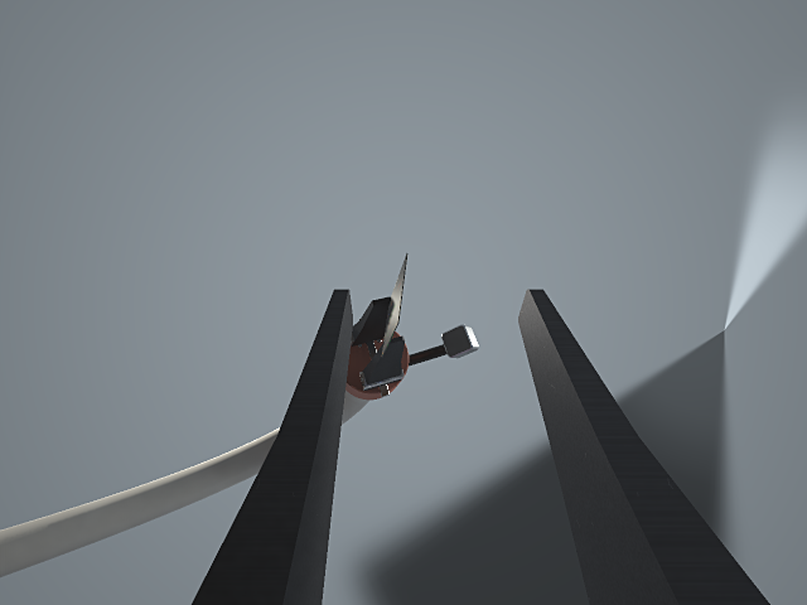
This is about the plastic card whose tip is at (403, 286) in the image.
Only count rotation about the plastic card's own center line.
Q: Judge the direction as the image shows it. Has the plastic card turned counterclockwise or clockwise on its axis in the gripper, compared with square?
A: clockwise
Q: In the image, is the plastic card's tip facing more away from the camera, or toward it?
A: toward
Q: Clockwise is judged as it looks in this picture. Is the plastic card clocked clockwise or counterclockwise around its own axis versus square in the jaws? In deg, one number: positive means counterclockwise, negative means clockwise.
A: -25
